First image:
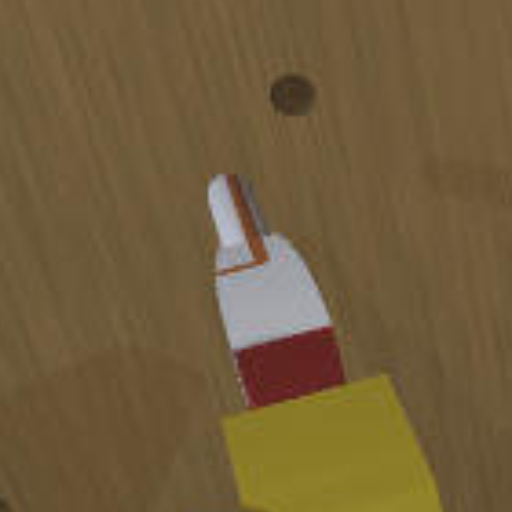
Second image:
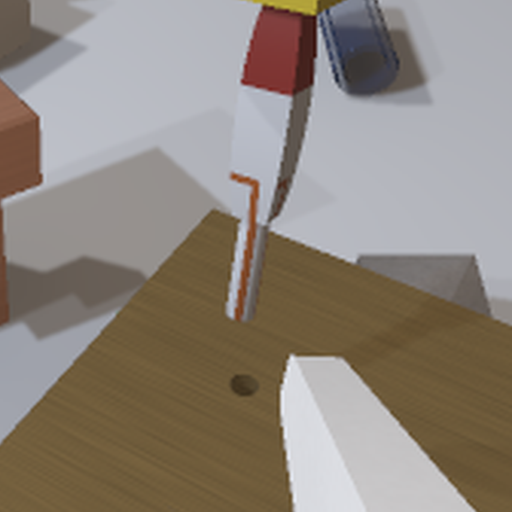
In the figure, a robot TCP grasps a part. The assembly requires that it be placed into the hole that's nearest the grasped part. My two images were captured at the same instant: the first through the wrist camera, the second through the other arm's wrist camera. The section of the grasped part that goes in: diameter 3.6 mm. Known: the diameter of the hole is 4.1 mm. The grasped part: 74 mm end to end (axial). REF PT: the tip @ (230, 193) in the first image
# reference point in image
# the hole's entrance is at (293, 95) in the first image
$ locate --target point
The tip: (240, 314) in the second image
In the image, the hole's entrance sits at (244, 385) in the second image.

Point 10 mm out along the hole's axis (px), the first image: (284, 148)
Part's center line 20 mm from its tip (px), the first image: (267, 304)
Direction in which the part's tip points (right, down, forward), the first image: [-0.23, -0.46, 0.86]
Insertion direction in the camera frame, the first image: [0.01, -0.57, 0.82]
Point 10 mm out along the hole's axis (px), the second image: (250, 335)
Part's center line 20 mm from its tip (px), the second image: (263, 170)
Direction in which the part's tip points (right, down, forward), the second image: [-0.05, 0.90, 0.44]
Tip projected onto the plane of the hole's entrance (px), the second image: (229, 401)
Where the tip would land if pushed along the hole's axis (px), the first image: (249, 99)
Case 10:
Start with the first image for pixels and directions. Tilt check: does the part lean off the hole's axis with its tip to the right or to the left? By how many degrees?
12° left
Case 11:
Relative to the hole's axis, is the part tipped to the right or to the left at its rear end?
Right
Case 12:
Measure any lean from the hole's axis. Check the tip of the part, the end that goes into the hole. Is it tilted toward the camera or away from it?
Away from it
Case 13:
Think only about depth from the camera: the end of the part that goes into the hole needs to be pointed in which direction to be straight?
Toward the camera
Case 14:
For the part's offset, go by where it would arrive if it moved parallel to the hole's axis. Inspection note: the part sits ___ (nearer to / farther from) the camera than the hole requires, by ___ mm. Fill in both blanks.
Farther from, 1.2 mm
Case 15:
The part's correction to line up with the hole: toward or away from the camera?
Toward
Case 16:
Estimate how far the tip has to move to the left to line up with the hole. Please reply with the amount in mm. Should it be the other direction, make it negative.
-3.6
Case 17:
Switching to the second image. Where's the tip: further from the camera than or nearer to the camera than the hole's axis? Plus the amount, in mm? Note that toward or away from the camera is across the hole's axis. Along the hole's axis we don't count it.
3.5 mm nearer
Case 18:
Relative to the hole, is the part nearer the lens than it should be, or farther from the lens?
Nearer
